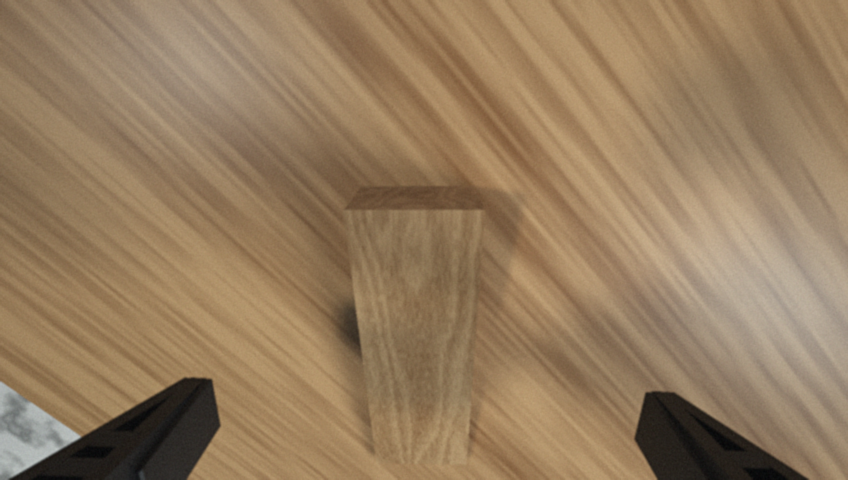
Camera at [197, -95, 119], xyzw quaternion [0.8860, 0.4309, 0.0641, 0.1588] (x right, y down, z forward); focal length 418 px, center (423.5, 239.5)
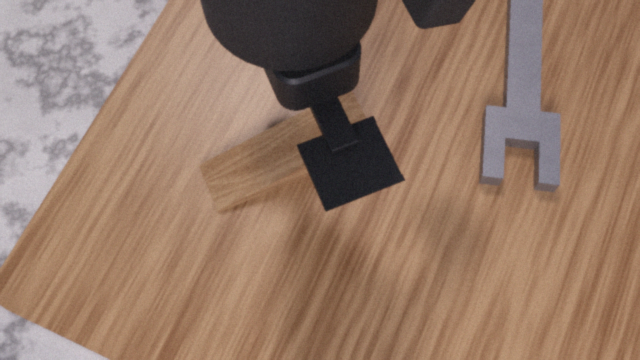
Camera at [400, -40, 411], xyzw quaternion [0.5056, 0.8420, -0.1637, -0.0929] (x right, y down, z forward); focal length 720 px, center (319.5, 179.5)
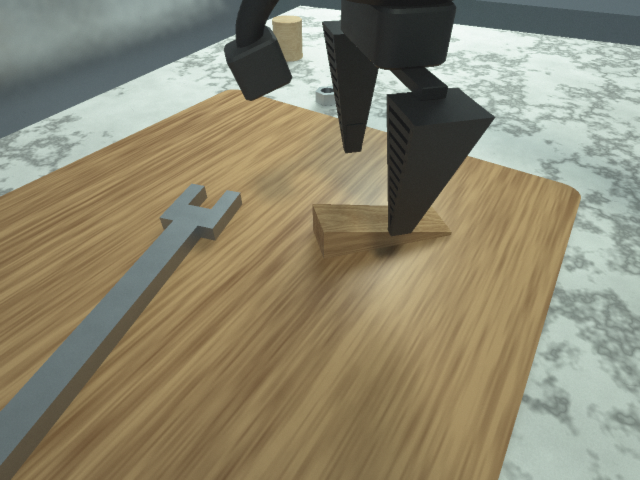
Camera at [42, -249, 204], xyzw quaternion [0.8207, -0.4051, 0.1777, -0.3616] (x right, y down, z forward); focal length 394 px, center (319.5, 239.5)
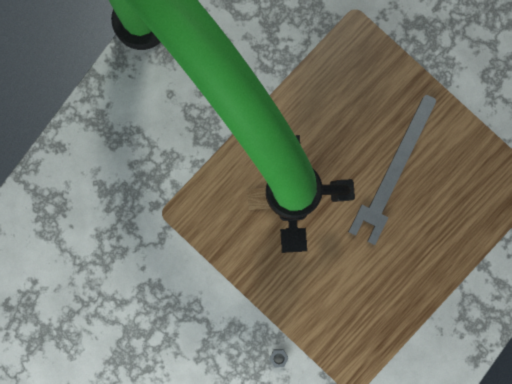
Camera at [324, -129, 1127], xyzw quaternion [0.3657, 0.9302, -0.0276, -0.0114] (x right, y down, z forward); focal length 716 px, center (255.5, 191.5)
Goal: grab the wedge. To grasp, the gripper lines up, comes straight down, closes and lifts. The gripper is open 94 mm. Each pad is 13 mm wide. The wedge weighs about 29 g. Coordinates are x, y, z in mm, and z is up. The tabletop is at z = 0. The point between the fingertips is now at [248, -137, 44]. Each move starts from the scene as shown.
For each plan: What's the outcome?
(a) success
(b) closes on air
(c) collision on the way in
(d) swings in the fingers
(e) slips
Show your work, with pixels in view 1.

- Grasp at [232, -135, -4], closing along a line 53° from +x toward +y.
Open fingertips: [257, 266] and [552, 262]
Their height above the table: -4 mm
Way in: a finger hits the table at [557, 248].
Answer: c

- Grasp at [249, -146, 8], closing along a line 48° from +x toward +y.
Open fingertips: [256, 331] and [558, 352]
Their height above the table: 8 mm
Way in: clear.
The fingers overlap it by 9 mm from their tips.
Width at the pads: 32 mm
Once gripped, the pads press on it head-on.
Weight: about 29 g
Center of mass: [418, 316], 10 mm horizontally from the middle of where it's gripped
The pads can hold that.
Answer: a

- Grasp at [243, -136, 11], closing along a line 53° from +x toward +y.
Open fingertips: [264, 315] and [584, 312]
Their height above the table: 11 mm
Way in: clear.
The fingers overlap it by 9 mm from their tips.
Width at the pads: 32 mm
Once gripped, the pads press on it head-on.
Weight: about 29 g
Center of mass: [418, 316], 2 mm horizontally from the middle of where it's gripped
The pads can hold that.
Answer: a

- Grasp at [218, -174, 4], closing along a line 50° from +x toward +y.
Open fingertips: [127, 309] and [425, 320]
Their height above the table: 4 mm
Way in: a finger hits the wedge at [426, 326].
Answer: c

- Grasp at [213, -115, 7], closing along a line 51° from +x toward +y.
Open fingertips: [241, 187] and [585, 194]
Their height above the table: 7 mm
Way in: clear.
The fingers overlap it by 18 mm from their tips.
Width at the pads: 32 mm
Once gripped, the pads press on it head-on.
Weight: about 29 g
Center of mass: [418, 316], 36 mm horizontally from the middle of where it's gripped
The pads can hold that.
Answer: a
